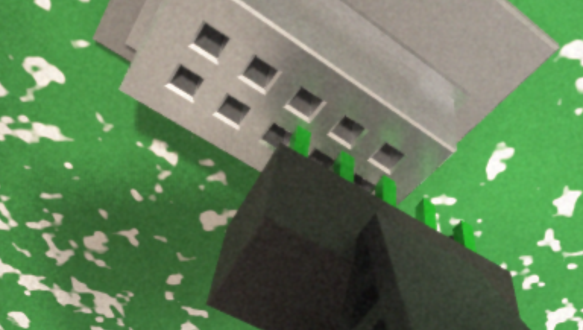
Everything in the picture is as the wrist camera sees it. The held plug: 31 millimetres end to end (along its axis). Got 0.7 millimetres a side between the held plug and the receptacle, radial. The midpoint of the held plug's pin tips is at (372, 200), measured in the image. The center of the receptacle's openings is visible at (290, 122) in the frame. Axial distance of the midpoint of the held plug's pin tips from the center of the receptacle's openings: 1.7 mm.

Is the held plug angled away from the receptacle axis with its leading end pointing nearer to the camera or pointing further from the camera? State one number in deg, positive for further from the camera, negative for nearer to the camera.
8

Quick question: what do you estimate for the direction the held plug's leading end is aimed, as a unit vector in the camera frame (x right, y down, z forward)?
[0.05, -0.70, 0.72]

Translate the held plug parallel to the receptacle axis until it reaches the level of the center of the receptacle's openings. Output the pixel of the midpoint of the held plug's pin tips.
(372, 193)

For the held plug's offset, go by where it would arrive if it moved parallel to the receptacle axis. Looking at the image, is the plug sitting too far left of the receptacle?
No

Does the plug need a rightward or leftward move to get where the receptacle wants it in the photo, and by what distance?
Leftward, 14.4 mm

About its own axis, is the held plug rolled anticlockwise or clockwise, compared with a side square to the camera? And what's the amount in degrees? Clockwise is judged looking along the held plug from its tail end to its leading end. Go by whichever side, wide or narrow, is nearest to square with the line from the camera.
Clockwise, 33°

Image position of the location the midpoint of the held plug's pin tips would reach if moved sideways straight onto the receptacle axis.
(289, 129)

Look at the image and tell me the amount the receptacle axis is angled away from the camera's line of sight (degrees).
36°

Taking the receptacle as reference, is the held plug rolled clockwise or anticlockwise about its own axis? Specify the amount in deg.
Anticlockwise, 4°

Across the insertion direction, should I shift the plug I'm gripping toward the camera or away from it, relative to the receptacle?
I should shift it toward the camera.

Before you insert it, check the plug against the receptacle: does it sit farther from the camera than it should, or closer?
Farther
